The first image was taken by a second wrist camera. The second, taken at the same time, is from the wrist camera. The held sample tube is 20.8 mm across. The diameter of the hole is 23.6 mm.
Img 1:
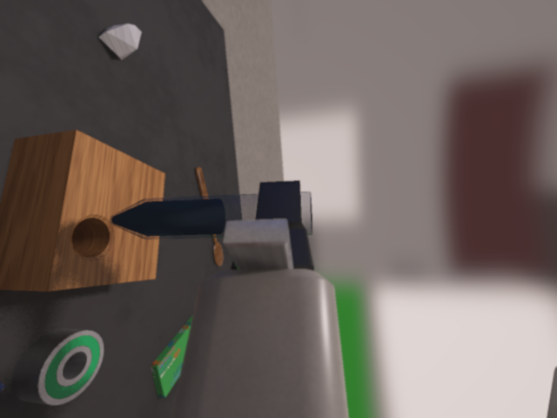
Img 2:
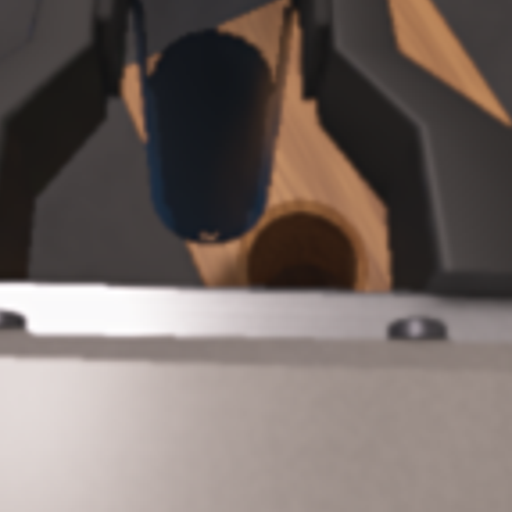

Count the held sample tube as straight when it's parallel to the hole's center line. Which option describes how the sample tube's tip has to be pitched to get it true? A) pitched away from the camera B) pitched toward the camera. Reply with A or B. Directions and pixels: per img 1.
A
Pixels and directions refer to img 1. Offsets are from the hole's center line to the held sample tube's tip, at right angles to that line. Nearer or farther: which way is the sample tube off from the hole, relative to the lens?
Nearer
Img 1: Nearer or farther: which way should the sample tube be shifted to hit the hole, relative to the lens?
Farther
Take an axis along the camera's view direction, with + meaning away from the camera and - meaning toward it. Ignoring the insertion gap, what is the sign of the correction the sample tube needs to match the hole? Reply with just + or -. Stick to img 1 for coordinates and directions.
+
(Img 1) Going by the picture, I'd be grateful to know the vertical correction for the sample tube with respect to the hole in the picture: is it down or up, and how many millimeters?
Down, 9.1 mm
